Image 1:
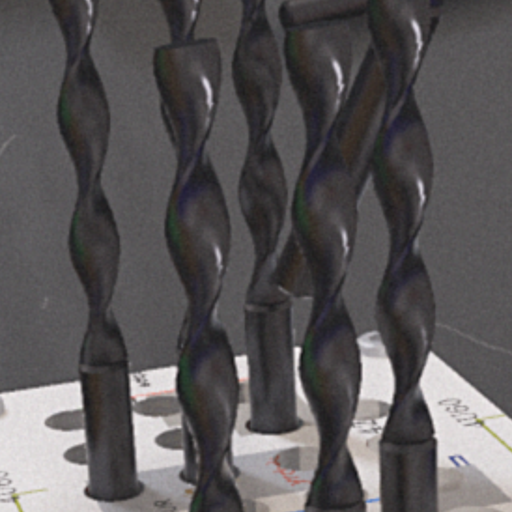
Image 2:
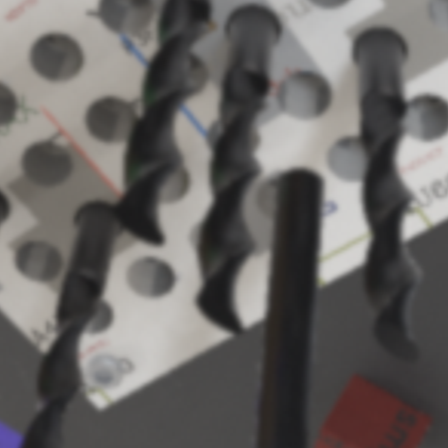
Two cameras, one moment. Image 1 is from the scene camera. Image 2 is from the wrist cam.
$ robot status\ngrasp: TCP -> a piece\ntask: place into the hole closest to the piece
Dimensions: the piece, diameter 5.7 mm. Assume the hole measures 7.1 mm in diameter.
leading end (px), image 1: (294, 287)
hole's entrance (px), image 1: (303, 458)
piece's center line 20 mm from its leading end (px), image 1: (362, 130)
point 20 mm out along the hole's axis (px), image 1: (296, 293)
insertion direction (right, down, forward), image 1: [0.11, 0.92, 0.37]
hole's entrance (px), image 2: (304, 95)
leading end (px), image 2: (301, 178)
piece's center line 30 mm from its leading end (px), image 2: (282, 419)
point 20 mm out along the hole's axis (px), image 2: (301, 176)
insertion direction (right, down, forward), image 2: [0.01, -0.70, 0.71]
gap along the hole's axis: 20.7 mm
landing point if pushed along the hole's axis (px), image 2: (304, 94)
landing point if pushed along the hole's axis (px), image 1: (302, 458)

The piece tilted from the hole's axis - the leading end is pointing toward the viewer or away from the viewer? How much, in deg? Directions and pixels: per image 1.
away, 11 degrees

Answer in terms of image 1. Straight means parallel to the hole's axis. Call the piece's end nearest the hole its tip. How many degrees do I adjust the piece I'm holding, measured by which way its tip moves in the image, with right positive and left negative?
23°

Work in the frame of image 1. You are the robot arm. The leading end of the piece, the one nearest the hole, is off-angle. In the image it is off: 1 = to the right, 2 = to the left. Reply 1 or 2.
2

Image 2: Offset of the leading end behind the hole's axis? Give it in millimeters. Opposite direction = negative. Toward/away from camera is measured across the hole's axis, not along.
-0.2
